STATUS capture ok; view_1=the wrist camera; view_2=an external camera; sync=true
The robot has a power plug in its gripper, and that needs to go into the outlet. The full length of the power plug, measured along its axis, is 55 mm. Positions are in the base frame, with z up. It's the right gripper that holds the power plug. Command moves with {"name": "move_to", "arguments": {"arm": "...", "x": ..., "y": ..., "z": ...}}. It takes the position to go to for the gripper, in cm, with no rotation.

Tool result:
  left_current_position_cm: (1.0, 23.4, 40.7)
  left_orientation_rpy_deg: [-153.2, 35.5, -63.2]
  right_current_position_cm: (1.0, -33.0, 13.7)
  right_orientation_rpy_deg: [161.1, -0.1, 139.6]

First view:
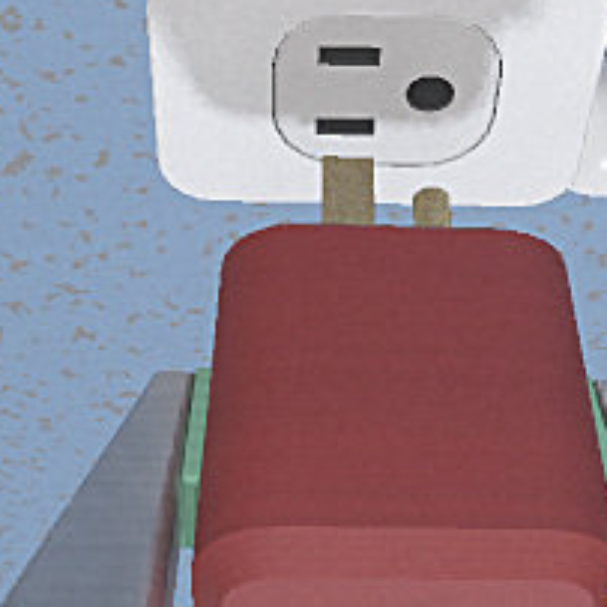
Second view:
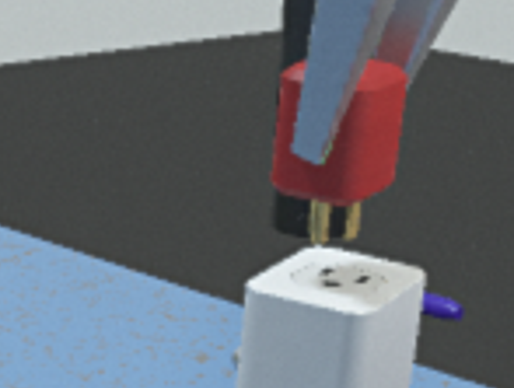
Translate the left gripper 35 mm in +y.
{"name": "move_to", "arguments": {"arm": "left", "x": 1.0, "y": 26.9, "z": 40.7}}
